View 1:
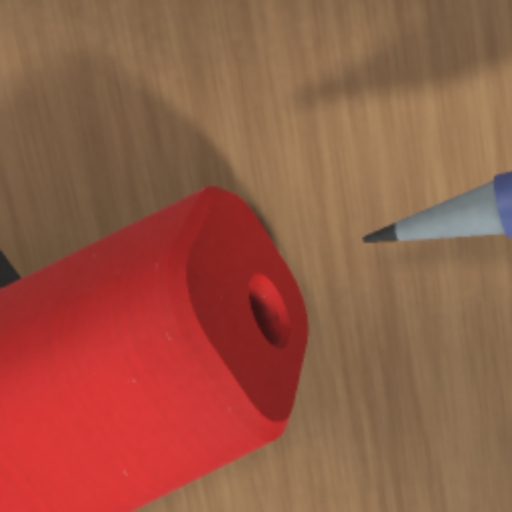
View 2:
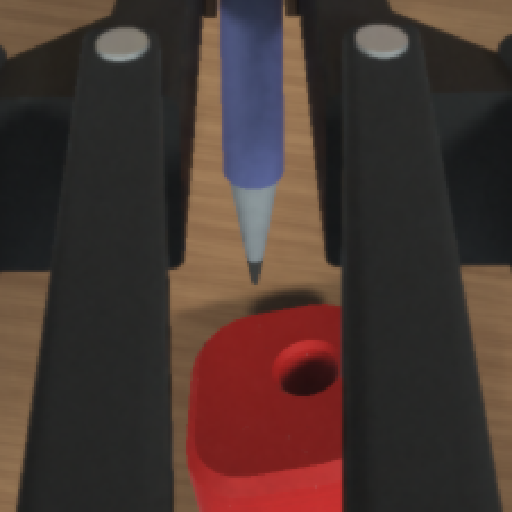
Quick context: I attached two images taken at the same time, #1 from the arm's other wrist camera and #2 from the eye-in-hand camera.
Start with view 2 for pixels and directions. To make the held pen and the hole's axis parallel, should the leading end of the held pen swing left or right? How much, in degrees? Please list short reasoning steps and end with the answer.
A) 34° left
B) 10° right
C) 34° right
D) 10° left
Leading end at [255, 283]
30 mm back along its center line: [252, 115]
If it were straight, that would be at [213, 108]
The difference has a component of 36.7 px right
At about 6.81 px/mm, that's 36.7 / 6.81 = 5.4 mm
Its tail end leans asin(5.4 / 30) = 10° that way, so its leading end points left
So: B
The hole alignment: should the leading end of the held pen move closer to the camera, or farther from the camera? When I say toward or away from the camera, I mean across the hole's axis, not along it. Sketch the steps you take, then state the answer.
View 2: leading end at [255, 283], hole at [307, 367]
View 1: leading end at [363, 239], hole at [269, 310]
Let g be the gap along the axis, d the offset away from view 2's camera, and s the offset to the right in view 2
s ≈ -4.9 mm
In view 2 it looks 12.6 mm out along the axis: 0.75 g + 0.66 d + 0.01 s = 12.6
In view 1 it looks -3.1 mm across the axis (down is positive): -0.57 d + 0.82 s = -3.1
Solving: g = 18.3 mm, d = -1.6 mm
So: farther
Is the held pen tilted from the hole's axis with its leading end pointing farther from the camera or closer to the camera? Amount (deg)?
farther, 7°
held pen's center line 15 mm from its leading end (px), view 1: [463, 215]
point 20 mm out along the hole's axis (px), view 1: [390, 251]
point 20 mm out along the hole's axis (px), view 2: [281, 258]
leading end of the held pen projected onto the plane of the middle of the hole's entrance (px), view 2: [279, 383]
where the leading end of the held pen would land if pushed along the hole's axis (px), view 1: [251, 295]
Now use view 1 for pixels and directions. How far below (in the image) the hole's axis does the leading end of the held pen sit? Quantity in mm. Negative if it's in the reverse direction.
-3.1
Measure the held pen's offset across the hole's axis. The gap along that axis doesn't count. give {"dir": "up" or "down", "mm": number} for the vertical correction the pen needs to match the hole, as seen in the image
{"dir": "down", "mm": 3.1}
